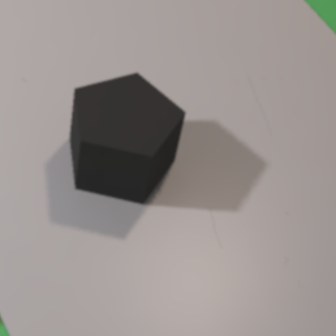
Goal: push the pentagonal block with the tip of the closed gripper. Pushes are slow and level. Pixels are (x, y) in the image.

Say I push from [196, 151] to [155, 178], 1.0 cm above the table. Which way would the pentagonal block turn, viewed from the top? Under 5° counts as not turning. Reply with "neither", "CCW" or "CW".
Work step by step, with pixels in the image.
In the image, it goes mostly left.
The center of mass is at [122, 138]. Projected to the push's height, it's at [119, 151].
The push's line passes below the center of mass.
Pushing left, below the center of mass, turns it clockwise.
Answer: CW
